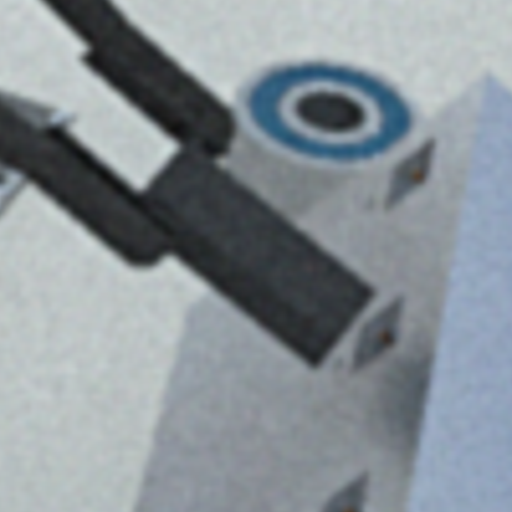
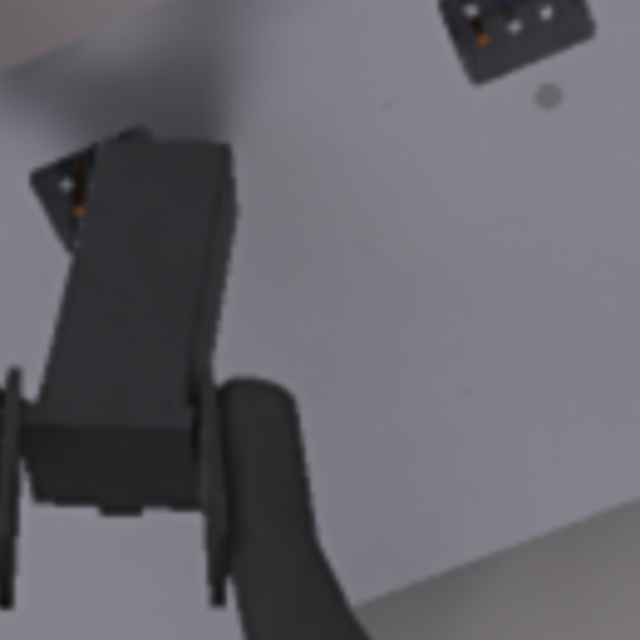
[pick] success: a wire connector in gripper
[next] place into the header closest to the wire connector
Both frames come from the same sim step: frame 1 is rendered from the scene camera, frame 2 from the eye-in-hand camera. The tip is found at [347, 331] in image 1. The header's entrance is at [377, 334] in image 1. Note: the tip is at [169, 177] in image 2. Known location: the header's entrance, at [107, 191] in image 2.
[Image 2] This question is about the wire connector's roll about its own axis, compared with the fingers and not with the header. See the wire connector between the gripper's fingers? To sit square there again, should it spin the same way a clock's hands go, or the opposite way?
It should spin the same way as a clock's hands, by 6°.
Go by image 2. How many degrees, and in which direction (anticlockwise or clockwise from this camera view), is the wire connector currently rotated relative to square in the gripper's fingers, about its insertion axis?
6°, anticlockwise
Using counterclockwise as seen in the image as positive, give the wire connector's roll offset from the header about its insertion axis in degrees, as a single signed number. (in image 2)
-20
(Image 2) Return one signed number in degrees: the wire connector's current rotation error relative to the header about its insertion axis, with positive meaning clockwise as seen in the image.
20
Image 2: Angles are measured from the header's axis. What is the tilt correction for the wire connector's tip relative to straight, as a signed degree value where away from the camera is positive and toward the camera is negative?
+18°
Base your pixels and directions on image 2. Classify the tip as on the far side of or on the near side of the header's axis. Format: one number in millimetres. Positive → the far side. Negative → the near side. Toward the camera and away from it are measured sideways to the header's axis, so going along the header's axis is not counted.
-3.2
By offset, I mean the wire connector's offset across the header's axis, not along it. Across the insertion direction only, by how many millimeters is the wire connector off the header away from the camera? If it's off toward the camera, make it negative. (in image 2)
-3.2 mm
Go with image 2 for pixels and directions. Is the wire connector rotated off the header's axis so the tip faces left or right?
right
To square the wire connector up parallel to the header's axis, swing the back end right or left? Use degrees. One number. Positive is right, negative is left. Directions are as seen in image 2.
10
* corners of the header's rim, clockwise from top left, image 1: [359, 326], [405, 291], [395, 343], [348, 378]
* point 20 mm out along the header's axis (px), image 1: [252, 228]
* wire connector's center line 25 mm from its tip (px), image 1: [176, 195]
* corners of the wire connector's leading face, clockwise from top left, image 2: [97, 137], [232, 139], [239, 217], [109, 214]
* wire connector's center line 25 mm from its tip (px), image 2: [117, 431]
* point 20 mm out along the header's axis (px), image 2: [107, 313]
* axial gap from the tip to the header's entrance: 5.0 mm
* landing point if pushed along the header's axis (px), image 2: [167, 150]
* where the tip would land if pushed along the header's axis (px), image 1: [378, 358]
